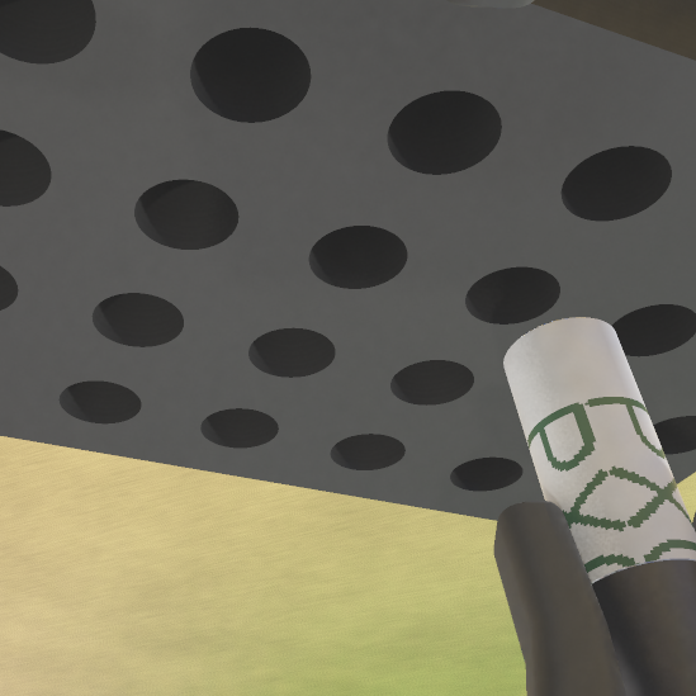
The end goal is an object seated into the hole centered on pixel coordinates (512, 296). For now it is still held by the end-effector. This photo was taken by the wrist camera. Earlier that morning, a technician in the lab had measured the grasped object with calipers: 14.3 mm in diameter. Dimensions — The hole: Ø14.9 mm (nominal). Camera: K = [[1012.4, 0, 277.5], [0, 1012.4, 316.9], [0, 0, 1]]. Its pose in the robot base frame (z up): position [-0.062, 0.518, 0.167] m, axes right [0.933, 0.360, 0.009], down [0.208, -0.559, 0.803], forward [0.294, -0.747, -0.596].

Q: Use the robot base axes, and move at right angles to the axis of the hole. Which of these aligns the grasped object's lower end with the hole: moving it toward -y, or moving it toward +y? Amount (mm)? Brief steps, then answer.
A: Move to the right ≈ -4.8 mm, along [0.78, 0.63, 0.00]
Move away from the viewer ≈ 21.8 mm, along [0.63, -0.78, 0.00]
y: -4.8 × 0.63 + 21.8 × -0.78 = -20.0 mm
Final answer: -y, 20.0 mm

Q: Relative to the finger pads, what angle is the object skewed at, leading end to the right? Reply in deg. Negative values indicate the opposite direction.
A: -7

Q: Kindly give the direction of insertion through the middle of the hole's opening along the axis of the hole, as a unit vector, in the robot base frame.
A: [0.00, 0.00, -1.00]

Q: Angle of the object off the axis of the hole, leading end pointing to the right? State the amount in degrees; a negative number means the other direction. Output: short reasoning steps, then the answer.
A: Leading end at (558, 349)
30 mm back along its center line: (638, 573)
If it were straight, that would be at (607, 576)
The difference has a component of 31.4 px to the right
At about 9.6 px/mm, that's 31.4 / 9.6 = 3.3 mm
Its back end leans asin(3.3 / 30) = 6° that way, so its leading end points to the left
Final answer: -6

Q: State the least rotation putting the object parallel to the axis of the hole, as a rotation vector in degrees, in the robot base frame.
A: [3, -6, 0]

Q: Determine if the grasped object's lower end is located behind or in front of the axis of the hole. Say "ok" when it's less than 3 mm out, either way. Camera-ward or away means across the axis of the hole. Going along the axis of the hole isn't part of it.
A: In front

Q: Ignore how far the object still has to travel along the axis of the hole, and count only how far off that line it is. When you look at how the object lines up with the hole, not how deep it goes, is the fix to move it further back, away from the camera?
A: Yes

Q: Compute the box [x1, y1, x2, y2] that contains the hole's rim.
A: [465, 266, 560, 324]

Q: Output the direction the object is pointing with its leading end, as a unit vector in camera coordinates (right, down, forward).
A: [-0.12, -0.79, 0.60]

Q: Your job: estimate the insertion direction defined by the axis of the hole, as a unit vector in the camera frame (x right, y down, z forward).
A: [-0.01, -0.80, 0.60]

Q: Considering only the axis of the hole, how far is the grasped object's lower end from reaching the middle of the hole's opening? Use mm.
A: 25.6 mm

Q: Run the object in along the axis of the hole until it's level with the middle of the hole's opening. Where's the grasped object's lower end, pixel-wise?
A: (527, 200)

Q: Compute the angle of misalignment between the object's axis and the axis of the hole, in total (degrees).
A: 6°
